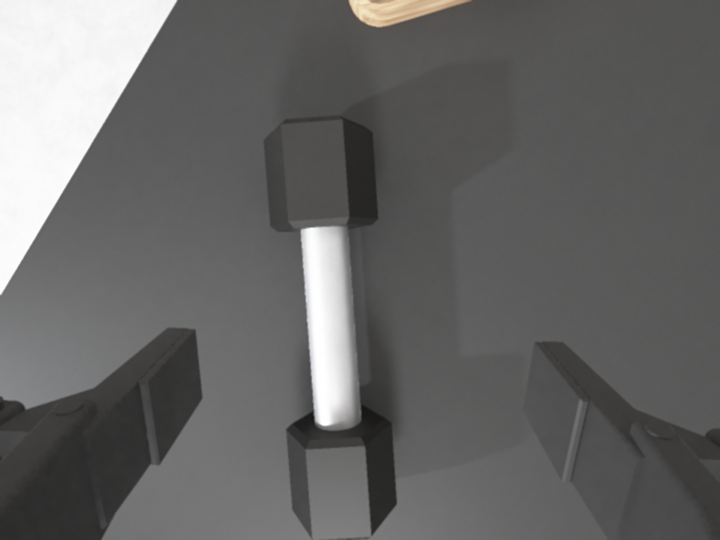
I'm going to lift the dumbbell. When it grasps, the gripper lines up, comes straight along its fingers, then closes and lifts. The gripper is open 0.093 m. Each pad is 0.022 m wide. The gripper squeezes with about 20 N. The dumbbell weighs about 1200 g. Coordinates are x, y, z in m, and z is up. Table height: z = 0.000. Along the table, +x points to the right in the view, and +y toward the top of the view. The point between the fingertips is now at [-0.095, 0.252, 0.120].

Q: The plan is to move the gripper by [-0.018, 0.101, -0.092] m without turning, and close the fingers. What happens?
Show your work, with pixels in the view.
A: Open fingertips: [234, 111] and [422, 117]
Their height above the table: 0.029 m
Way in: clear.
The fingers overlap it by 0.023 m from their tips.
They meet a corner or a slope.
That's too steep for friction to hold.
Answer: It slips out of the fingers as they lift.

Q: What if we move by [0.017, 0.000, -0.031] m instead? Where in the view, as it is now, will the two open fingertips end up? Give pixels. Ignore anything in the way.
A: [283, 340] and [542, 350]

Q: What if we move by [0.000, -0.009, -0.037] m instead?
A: [240, 361] and [488, 370]
